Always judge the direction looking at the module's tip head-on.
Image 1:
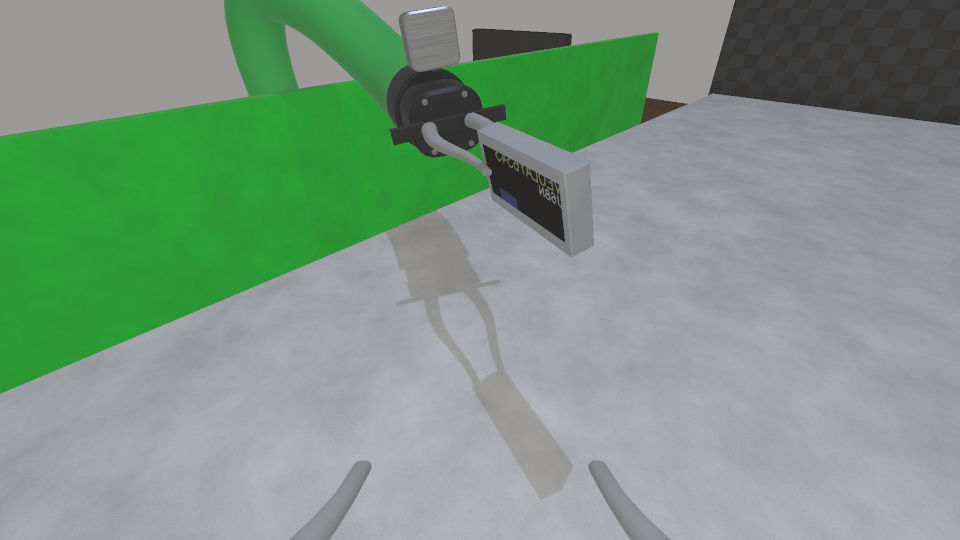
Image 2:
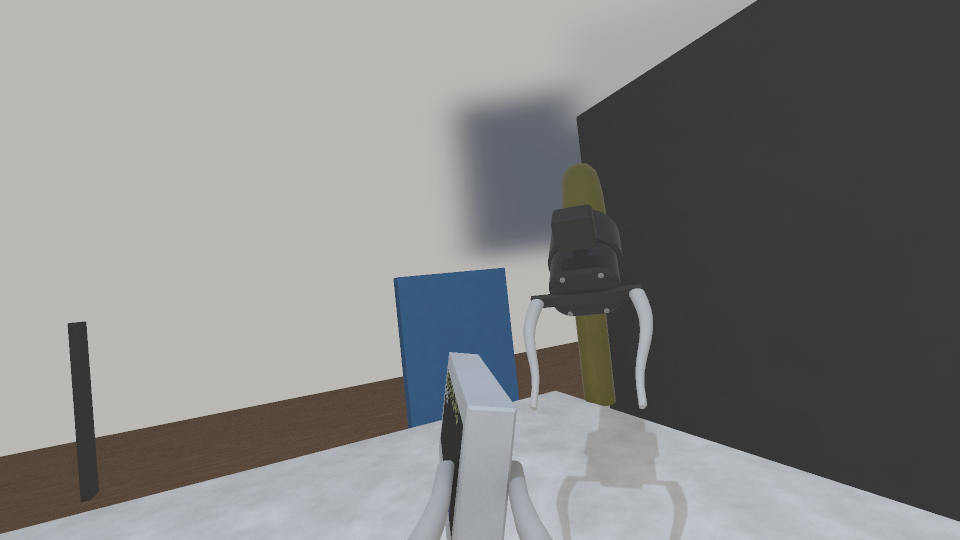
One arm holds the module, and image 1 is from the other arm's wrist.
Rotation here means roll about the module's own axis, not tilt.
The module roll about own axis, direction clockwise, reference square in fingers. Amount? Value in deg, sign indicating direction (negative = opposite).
-6.0
